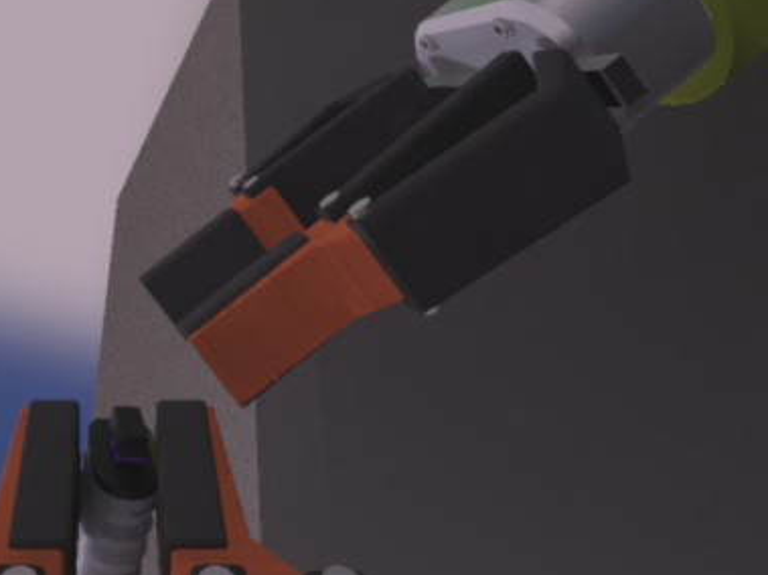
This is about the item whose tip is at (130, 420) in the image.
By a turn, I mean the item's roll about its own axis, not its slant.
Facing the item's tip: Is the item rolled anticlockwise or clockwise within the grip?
anticlockwise

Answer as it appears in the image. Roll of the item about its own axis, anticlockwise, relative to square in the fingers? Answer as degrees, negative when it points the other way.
9
